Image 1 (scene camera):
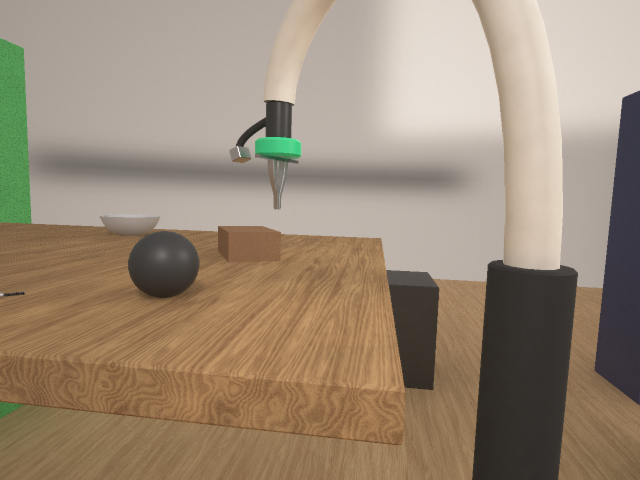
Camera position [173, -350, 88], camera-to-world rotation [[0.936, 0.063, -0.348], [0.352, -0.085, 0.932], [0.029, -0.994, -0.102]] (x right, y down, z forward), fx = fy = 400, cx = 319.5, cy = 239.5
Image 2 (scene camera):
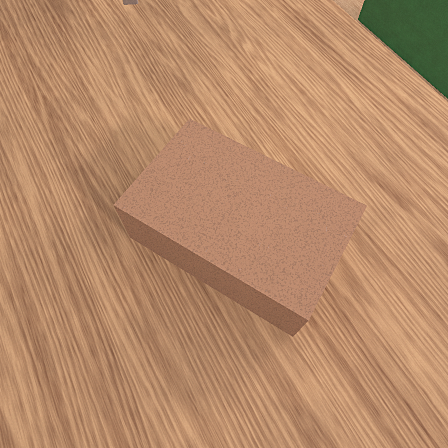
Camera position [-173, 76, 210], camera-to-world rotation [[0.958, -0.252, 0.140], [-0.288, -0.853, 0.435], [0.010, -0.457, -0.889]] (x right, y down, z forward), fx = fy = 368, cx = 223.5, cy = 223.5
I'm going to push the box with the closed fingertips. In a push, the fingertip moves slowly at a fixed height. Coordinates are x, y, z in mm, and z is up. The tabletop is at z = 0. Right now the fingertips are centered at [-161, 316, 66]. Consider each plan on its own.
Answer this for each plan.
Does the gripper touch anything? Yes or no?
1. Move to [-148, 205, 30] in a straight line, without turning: Yes
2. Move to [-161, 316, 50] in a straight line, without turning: No
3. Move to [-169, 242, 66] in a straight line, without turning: No
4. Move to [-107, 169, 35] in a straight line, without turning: Yes
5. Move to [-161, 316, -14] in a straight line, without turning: Yes
